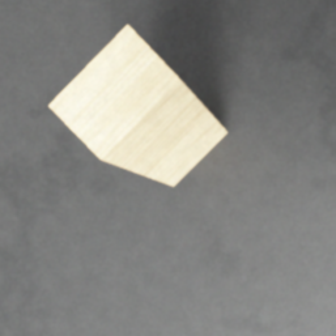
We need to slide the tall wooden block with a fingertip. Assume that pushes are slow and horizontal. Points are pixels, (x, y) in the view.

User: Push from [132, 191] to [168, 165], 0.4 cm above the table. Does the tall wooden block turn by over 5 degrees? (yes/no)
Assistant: yes
